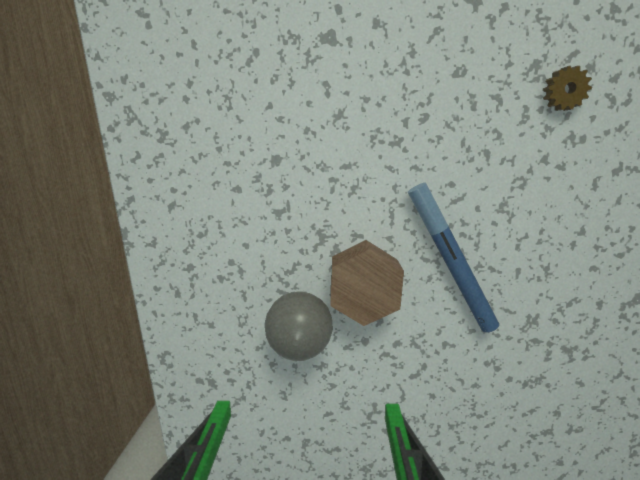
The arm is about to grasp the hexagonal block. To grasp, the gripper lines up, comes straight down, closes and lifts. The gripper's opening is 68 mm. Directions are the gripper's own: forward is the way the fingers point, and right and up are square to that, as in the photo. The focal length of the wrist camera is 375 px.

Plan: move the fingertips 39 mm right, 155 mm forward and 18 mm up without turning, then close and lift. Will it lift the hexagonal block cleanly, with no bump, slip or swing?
Yes.
